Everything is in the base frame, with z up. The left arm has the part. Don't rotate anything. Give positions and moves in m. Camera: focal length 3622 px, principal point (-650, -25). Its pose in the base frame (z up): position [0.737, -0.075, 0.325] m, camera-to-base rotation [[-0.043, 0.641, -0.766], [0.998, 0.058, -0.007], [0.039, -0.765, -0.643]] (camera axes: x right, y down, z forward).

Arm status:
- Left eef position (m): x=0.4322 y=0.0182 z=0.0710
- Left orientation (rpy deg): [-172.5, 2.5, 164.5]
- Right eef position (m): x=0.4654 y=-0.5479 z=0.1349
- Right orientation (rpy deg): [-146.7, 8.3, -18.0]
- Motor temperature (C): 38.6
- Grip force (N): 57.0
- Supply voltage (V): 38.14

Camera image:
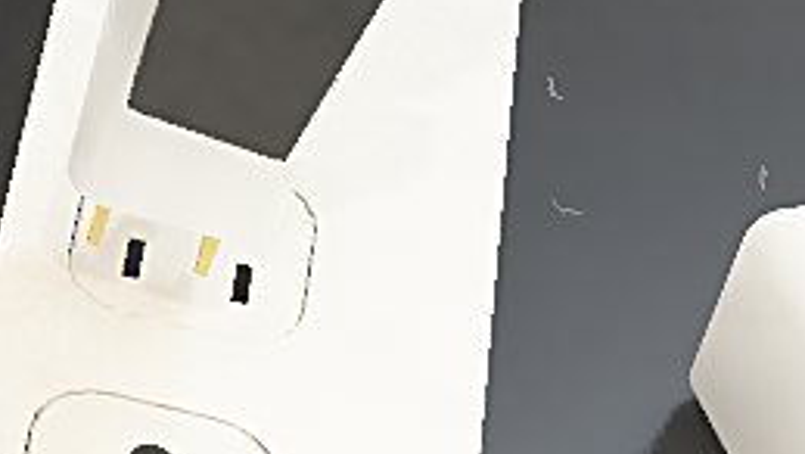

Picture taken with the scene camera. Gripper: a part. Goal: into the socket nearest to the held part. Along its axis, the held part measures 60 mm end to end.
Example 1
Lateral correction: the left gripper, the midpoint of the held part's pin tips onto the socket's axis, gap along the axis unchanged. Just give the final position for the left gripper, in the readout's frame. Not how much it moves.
x=0.4330 y=0.0231 z=0.0710

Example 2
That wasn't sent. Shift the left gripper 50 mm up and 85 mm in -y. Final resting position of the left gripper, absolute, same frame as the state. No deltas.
x=0.4322 y=-0.0668 z=0.1210
